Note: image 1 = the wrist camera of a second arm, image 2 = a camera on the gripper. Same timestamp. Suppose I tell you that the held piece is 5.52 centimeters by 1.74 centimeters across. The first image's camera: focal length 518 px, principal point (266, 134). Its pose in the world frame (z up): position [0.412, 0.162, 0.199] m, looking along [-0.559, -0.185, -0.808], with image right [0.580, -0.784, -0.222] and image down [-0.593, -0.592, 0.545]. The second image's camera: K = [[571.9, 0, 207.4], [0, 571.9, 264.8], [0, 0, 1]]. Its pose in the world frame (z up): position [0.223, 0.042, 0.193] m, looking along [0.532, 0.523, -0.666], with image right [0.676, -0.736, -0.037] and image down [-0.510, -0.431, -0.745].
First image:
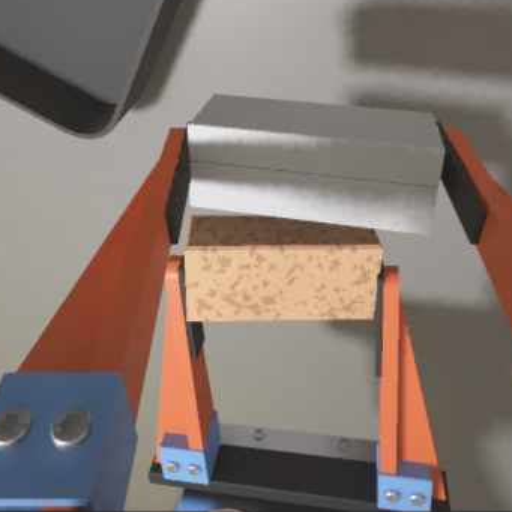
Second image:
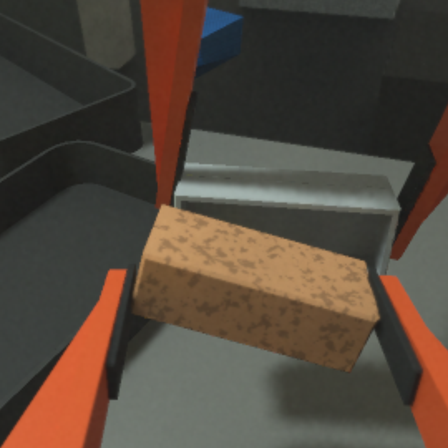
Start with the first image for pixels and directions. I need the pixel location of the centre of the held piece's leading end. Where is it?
(282, 229)
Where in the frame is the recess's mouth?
(310, 197)
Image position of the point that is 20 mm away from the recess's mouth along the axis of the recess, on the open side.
(306, 256)
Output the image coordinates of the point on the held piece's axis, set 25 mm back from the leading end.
(279, 297)
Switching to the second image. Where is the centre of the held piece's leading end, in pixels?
(254, 258)
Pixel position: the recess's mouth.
(281, 240)
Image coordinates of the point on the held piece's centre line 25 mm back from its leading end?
(251, 313)
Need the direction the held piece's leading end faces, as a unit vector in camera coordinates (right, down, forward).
[0.10, -0.52, 0.85]
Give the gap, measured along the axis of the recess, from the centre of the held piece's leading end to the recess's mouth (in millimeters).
11.6 mm
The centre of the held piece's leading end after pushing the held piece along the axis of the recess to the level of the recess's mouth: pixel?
(255, 238)
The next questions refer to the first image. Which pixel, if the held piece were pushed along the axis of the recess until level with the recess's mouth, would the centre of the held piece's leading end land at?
(284, 194)
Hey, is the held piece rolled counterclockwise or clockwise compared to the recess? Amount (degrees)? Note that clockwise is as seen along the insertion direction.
clockwise, 13°
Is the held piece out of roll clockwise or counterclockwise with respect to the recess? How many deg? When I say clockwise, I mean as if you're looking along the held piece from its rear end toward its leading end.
clockwise, 13°
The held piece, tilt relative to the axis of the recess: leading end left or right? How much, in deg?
0°
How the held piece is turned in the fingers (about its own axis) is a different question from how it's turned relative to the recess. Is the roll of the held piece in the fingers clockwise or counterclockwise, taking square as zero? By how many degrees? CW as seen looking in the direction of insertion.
clockwise, 13°
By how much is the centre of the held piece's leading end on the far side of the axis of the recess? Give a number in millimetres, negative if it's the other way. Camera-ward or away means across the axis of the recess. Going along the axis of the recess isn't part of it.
0.6
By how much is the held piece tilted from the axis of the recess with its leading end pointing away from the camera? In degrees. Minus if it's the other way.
0
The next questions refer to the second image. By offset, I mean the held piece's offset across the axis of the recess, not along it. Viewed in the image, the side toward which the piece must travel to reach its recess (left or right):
Right
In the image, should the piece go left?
No
